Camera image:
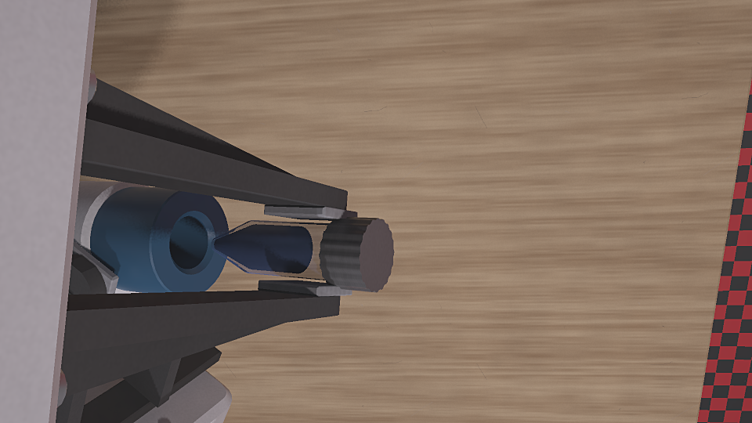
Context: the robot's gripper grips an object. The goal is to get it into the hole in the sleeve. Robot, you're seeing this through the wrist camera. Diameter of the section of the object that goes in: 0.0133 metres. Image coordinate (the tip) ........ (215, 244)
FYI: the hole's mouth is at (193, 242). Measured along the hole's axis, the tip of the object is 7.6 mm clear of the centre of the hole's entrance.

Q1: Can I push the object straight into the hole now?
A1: Yes. It's lined up and straight, so push it straight in.

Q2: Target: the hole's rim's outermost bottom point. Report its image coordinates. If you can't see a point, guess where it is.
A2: (191, 269)

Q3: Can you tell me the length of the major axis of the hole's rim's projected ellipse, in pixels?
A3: 54 px

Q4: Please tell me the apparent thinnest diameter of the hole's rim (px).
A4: 38 px

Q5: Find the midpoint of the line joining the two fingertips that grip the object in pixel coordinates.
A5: (325, 251)

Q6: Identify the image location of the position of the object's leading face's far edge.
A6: (219, 244)

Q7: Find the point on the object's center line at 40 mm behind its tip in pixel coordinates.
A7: (349, 253)

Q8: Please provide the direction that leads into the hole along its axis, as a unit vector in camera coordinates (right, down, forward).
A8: [-0.88, -0.03, 0.47]

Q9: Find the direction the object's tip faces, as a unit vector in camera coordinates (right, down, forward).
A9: [-0.88, -0.03, 0.47]

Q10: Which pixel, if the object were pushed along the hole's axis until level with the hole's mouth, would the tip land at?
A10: (193, 242)

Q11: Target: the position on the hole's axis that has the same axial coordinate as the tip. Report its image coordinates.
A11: (215, 244)
